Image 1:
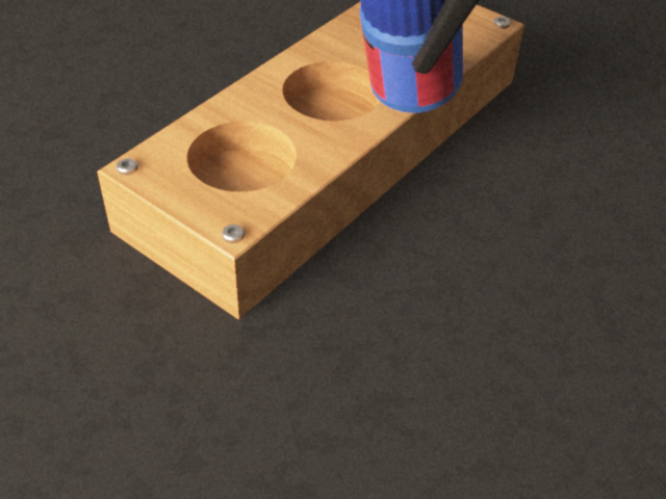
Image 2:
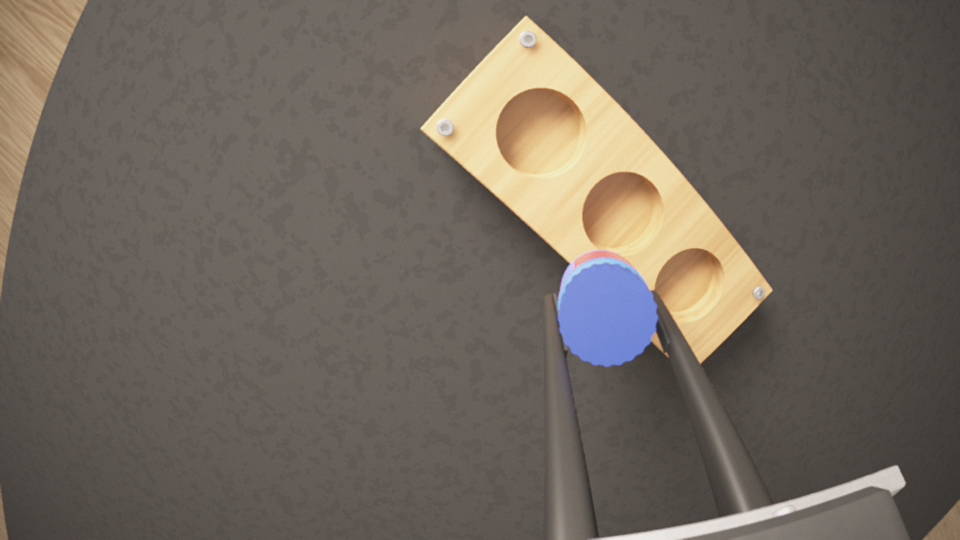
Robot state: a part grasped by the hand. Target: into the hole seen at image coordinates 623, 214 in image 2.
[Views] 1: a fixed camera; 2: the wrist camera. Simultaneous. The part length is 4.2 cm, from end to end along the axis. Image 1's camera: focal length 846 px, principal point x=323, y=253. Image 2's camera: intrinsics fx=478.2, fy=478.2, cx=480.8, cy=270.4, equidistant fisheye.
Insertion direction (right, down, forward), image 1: [-0.02, 0.69, 0.73]
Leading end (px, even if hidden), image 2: x=600, y=288
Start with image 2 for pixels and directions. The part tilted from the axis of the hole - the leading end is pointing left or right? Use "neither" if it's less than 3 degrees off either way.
Right
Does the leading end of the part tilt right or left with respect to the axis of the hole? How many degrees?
Right, 12 degrees
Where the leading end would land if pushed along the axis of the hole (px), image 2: x=593, y=278
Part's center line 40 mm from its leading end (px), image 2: x=607, y=317
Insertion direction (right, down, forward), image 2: [-0.02, -0.32, 0.95]
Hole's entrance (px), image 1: x=332, y=90
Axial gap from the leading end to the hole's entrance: 9.1 mm
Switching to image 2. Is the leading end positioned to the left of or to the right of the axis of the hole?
Left
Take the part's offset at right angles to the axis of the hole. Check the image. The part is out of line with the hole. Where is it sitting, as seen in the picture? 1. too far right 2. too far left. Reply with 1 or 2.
2
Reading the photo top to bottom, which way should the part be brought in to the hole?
Toward the top
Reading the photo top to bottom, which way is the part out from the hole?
Toward the bottom
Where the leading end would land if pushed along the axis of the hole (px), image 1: x=413, y=107
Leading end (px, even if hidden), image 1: x=416, y=81
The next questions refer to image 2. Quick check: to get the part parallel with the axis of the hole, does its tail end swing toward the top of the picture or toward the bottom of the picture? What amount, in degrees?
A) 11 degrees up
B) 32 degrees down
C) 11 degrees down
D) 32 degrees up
C
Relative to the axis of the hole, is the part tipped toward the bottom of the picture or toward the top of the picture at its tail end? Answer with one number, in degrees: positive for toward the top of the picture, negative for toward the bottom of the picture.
11
